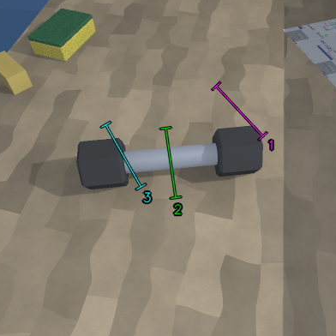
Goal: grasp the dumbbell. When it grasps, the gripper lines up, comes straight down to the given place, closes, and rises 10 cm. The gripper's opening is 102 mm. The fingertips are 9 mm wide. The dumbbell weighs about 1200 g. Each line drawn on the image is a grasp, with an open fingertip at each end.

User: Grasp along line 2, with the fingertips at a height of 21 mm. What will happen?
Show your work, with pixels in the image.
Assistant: Open fingertips: (165, 128) and (175, 197)
Way in: clear.
The fingers overlap it by 15 mm from their tips.
Width at the pads: 23 mm
Once gripped, the pads press on it head-on.
Weight: about 1200 g
Center of mass: (170, 158), 1 mm horizontally from the middle of where it's gripped
The pads can hold that.
Answer: It's held firmly, and lifts cleanly.
